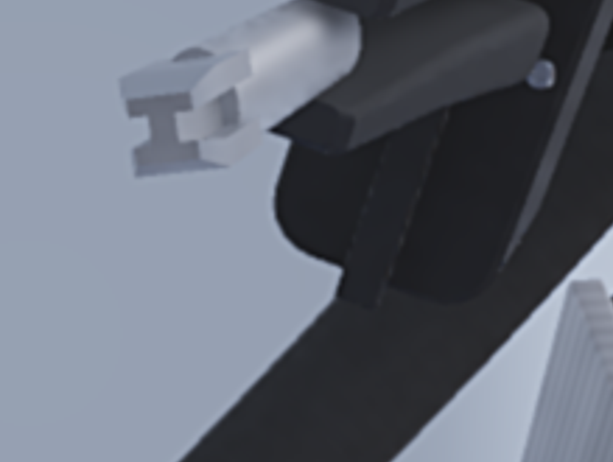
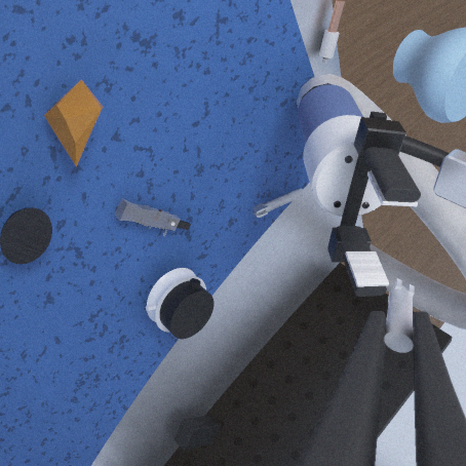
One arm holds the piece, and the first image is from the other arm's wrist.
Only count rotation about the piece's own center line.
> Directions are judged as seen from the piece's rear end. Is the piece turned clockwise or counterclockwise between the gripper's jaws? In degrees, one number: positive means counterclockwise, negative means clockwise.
-26.3
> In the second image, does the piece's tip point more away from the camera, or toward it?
Away
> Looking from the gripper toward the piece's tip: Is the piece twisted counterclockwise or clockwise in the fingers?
Clockwise
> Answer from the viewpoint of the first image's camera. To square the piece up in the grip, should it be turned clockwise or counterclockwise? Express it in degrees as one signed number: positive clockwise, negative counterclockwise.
26.3
